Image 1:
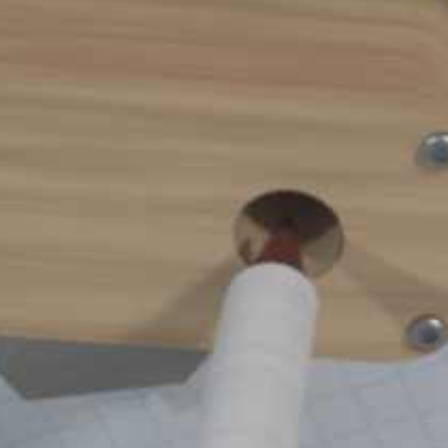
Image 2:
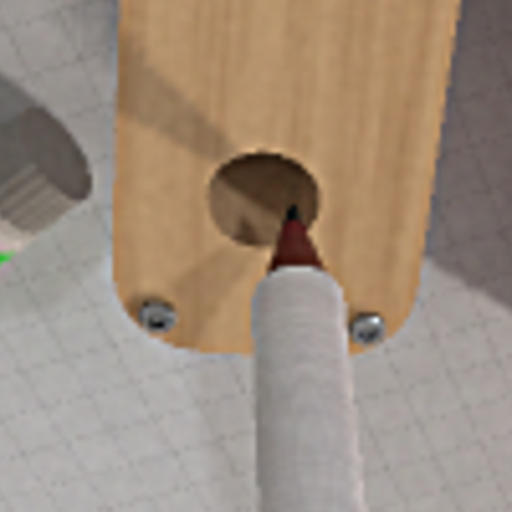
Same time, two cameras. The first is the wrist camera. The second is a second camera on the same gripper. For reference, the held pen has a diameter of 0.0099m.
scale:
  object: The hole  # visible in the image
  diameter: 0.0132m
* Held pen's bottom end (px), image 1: (287, 218)
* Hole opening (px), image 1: (288, 237)
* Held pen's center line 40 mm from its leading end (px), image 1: (245, 442)
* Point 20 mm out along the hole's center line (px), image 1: (265, 342)
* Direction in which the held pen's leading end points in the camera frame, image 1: [0.00, -0.38, 0.93]
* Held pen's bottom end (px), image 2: (292, 208)
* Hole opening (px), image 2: (263, 200)
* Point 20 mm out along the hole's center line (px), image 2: (261, 308)
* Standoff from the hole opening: 1 mm
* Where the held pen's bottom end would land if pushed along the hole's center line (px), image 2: (292, 202)
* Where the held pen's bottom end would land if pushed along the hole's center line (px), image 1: (289, 213)
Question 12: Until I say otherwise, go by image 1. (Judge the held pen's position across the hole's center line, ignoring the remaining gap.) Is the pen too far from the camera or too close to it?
Too close to the camera, by 3 mm.
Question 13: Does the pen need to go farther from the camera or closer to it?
Farther from the camera, by 3 mm.
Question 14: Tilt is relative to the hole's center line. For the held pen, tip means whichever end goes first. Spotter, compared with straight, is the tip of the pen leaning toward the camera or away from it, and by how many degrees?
Away from the camera, 1.9°
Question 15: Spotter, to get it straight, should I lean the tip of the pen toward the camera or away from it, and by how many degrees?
Toward the camera, 1.9°
